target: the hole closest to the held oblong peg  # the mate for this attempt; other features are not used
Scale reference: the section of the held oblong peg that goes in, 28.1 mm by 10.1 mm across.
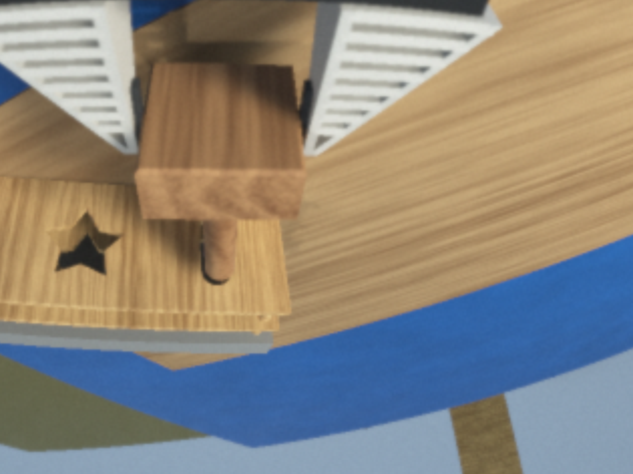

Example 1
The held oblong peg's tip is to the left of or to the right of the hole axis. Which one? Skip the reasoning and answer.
Right
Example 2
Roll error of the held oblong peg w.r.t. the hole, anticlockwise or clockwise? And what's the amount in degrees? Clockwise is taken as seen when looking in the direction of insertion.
Clockwise, 3°
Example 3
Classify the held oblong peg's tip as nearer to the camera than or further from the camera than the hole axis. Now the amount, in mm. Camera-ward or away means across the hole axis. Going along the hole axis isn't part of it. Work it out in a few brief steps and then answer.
Tip at [220, 245], hole at [214, 250]
Gap along the axis ≈ 8.7 mm
Pushed straight in, it lands at [215, 257]
Its miss has a component of 6.8 px nearer to the camera
Scale that way ≈ 2.36 px/mm
Offset = 6.8 / 2.36 = 2.9 mm
=> Nearer, 2.9 mm
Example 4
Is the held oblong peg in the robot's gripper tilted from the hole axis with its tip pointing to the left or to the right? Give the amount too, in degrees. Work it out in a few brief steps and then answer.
Tip at [220, 245]
50 mm back along its center line: [220, 148]
If it were straight, that would be at [253, 149]
The difference has a component of 30.8 px to the left
At about 3.7 px/mm, that's 30.8 / 3.7 = 8.3 mm
Its tail end leans asin(8.3 / 50) = 10° that way, so its tip points to the right
=> Right, 10°
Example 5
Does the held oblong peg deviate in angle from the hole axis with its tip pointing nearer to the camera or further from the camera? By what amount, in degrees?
Further, 3°
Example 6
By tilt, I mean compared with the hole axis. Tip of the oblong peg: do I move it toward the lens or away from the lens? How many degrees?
Toward the lens, 3°
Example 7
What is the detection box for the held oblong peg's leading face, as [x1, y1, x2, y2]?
[208, 214, 231, 278]
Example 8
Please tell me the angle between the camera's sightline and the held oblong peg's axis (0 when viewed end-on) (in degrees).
31°
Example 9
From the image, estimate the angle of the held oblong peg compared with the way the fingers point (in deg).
0°
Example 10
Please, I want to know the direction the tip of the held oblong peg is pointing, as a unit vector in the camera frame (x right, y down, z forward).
[-0.06, 0.60, 0.80]
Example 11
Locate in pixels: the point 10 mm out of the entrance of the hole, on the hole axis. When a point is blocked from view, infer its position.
[219, 235]
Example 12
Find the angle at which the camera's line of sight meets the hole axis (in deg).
32°
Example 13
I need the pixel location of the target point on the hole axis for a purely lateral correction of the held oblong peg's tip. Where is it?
[218, 237]
